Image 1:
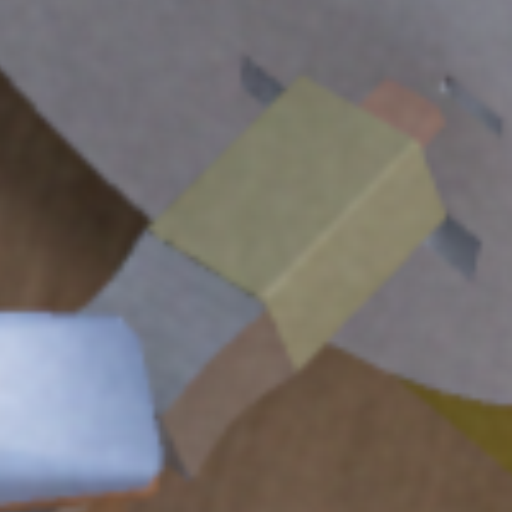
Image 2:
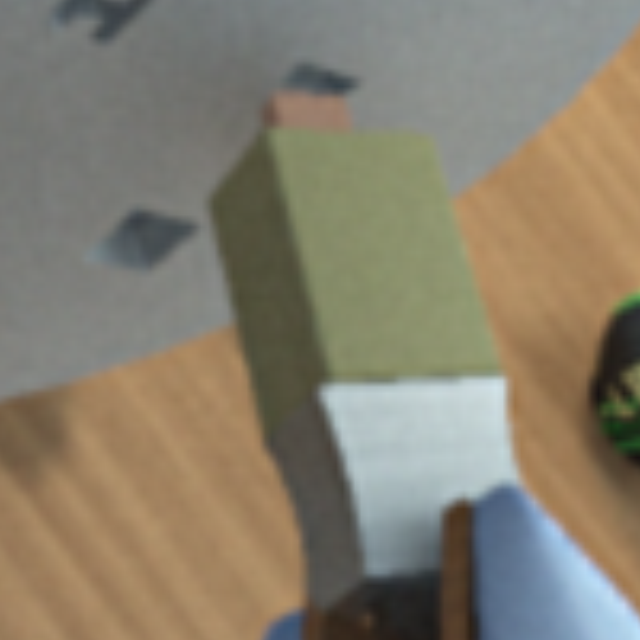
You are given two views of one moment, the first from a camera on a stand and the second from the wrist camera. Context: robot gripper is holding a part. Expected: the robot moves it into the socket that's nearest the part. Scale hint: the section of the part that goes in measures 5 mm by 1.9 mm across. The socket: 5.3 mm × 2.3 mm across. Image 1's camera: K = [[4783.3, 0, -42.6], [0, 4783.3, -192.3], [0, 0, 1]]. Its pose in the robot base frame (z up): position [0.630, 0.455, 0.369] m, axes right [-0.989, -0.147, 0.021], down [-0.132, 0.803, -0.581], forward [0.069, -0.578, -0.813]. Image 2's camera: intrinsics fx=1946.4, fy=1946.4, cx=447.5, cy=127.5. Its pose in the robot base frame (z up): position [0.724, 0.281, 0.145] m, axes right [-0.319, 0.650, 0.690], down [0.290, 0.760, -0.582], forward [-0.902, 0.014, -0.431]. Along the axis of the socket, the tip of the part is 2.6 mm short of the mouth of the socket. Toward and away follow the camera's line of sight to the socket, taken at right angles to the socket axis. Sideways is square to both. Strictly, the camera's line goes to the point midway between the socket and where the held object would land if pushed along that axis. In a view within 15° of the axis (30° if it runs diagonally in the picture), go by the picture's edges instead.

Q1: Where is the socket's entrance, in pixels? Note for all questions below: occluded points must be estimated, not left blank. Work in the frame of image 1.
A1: (473, 105)
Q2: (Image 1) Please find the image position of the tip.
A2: (417, 100)
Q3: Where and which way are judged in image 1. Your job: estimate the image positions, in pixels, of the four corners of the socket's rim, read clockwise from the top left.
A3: (445, 73), (503, 119), (500, 137), (442, 91)
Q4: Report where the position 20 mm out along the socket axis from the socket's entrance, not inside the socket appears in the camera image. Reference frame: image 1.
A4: (278, 282)
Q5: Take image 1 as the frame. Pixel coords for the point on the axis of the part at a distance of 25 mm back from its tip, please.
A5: (174, 348)
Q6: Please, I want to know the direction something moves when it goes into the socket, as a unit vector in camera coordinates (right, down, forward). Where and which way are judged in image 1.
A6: [0.70, -0.57, 0.43]
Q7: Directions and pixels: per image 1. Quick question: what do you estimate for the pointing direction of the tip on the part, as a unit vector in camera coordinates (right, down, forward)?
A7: [0.69, -0.65, 0.33]
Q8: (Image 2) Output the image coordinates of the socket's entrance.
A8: (320, 82)
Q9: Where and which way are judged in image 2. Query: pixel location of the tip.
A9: (301, 102)
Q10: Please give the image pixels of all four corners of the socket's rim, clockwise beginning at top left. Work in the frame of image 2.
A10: (279, 83), (303, 61), (361, 81), (337, 102)
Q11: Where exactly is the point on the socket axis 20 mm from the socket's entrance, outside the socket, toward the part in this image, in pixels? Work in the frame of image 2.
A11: (426, 351)
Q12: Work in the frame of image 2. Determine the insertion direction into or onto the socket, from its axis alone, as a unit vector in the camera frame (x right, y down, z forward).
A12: [-0.34, -0.78, 0.52]
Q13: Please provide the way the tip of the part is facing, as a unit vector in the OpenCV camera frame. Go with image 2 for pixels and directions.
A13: [-0.26, -0.85, 0.45]
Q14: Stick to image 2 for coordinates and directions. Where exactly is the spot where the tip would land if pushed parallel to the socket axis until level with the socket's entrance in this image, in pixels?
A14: (289, 70)
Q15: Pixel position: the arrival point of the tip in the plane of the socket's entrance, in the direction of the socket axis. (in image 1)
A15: (441, 78)
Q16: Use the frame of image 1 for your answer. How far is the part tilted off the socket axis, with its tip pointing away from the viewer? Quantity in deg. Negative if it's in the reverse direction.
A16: -6
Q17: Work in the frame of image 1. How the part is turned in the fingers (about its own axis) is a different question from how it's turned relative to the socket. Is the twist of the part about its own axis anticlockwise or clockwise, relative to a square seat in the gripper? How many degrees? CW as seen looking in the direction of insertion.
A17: Anticlockwise, 31°
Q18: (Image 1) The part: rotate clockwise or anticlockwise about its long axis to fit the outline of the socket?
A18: Clockwise
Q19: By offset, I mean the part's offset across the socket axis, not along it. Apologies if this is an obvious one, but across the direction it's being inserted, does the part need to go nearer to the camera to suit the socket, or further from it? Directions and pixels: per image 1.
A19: nearer
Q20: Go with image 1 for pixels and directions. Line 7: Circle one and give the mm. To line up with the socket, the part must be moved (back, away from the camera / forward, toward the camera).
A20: Forward, toward the camera, 0.8 mm
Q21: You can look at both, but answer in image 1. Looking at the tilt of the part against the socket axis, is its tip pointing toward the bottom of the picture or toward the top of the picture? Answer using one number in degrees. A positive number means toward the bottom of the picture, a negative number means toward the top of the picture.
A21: -3
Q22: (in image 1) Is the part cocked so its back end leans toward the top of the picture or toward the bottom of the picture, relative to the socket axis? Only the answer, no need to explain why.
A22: Down
